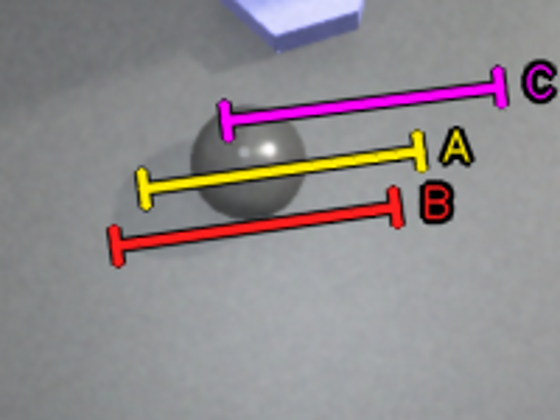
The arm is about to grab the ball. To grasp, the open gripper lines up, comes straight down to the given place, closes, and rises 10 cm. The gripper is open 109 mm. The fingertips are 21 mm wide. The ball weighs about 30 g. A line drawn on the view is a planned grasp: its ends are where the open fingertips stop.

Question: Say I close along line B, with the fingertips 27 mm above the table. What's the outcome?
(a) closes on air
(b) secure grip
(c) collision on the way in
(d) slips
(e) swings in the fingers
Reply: d
